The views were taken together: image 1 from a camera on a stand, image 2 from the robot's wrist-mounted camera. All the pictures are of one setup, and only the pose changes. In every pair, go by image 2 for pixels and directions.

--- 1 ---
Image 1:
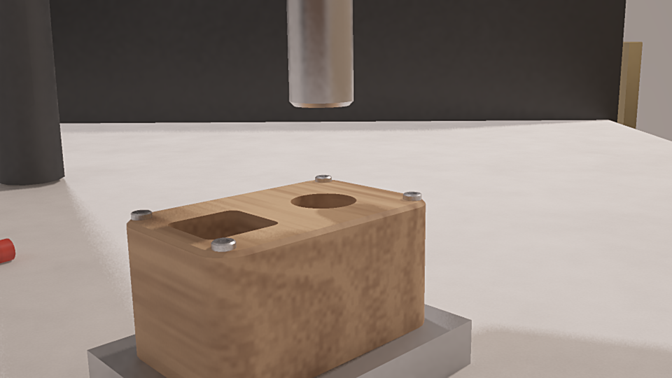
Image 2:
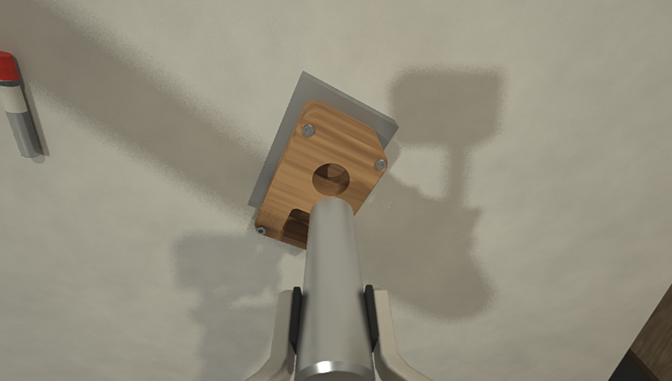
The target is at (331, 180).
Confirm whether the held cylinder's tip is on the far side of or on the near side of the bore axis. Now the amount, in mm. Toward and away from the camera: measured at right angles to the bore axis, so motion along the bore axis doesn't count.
0.0 mm
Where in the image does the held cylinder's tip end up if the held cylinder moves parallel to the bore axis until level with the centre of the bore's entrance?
(331, 180)

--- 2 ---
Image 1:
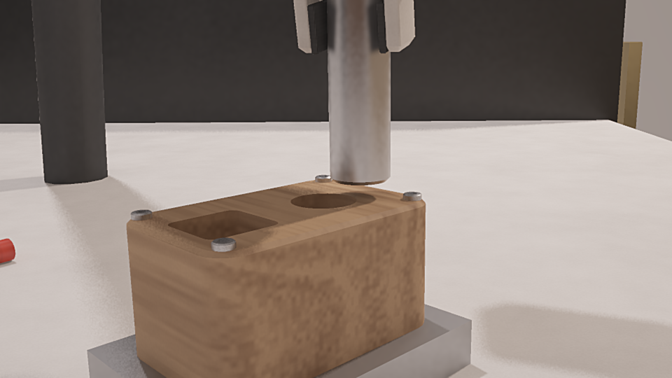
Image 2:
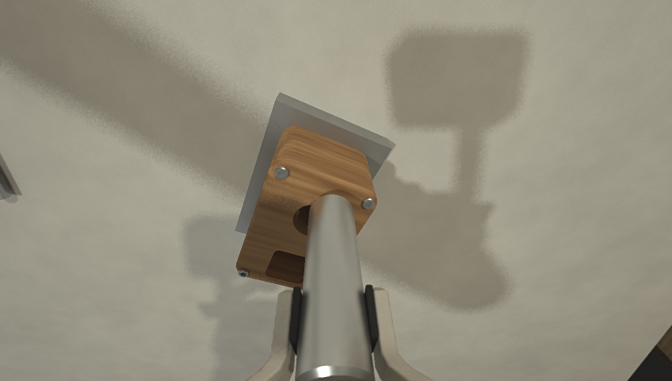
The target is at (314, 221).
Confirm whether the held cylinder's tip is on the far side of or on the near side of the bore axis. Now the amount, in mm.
Near side, 11.0 mm
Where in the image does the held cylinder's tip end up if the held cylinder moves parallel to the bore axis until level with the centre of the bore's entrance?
(331, 203)

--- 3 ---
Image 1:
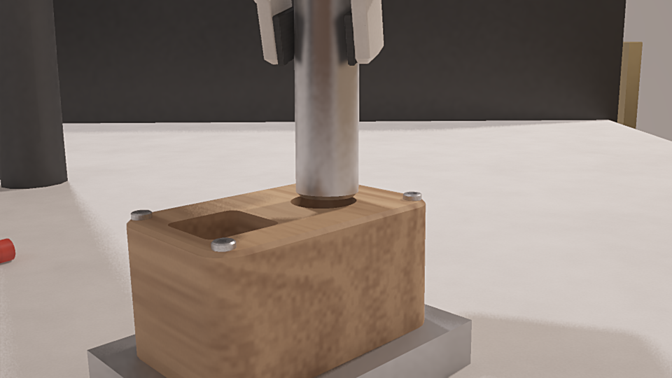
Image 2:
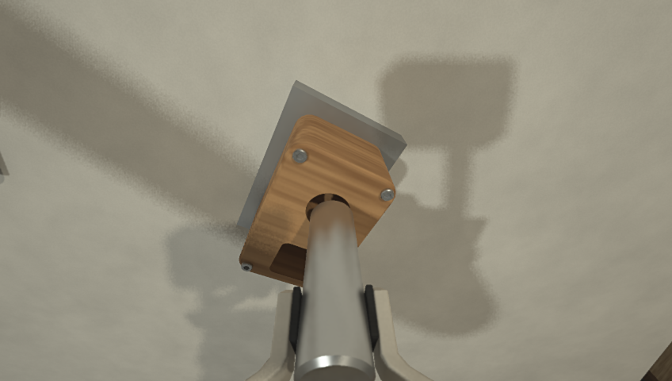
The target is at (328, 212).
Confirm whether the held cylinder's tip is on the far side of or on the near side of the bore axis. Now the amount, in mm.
Far side, 1.2 mm
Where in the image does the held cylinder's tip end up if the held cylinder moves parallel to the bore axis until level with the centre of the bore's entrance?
(331, 214)
